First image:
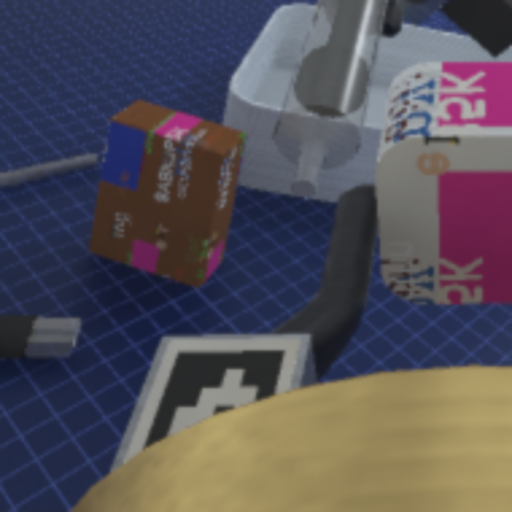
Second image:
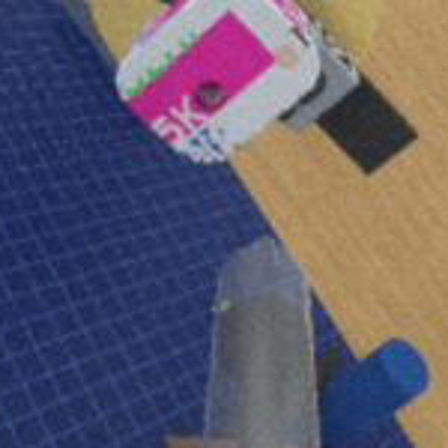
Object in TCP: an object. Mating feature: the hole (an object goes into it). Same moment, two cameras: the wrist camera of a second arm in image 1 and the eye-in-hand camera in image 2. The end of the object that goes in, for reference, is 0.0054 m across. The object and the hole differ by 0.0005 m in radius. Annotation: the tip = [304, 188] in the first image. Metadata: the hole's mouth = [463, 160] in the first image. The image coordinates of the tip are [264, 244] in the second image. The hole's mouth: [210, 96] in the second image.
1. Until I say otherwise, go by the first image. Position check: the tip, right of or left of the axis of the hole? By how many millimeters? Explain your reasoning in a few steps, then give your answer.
Tip at [304, 188], hole at [463, 160]
Gap along the axis ≈ 6.0 mm
Pushed straight in, it lands at [297, 214]
Its miss has a component of 156.1 px left
Scale that way ≈ 5.6 px/mm
Offset = 156.1 / 5.6 = 27.9 mm
Answer: 27.9 mm left

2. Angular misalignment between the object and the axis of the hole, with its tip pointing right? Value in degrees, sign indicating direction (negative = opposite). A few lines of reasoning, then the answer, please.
Tip at [304, 188]
50 mm back along its center line: [345, 31]
If it were straight, that would be at [345, 31]
The difference has a component of 0.2 px left
At about 4.09 px/mm, that's 0.2 / 4.09 = 0.0 mm
Its back end leans asin(0.0 / 50) = 0° that way
Answer: 0

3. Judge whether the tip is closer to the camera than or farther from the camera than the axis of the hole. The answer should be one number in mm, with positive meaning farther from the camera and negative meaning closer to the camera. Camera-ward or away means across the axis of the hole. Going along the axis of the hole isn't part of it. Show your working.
The first image: tip at [304, 188], hole at [463, 160]
The second image: tip at [264, 244], hole at [210, 96]
Let g be the gap along the axis, d the offset away from the first image's camera, and s the offset to the right in the first image
s ≈ -27.9 mm
In the first image it looks -5.3 mm out along the axis: 0.71 g - 0.7 d - 0.1 s = -5.3
In the second image it looks 28.5 mm out along the axis: 0.4 g + 0.81 d - 0.43 s = 28.5
Solving: g = 5.8 mm, d = 17.5 mm
Answer: 17.5
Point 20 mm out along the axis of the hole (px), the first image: [465, 85]
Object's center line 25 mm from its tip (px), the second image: [263, 319]
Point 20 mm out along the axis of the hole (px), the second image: [202, 140]
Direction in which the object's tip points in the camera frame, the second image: [-0.03, -0.42, 0.91]
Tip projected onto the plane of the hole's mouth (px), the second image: [264, 229]

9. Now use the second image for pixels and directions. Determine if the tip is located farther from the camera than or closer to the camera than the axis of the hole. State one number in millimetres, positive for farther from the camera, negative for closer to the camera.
30.0
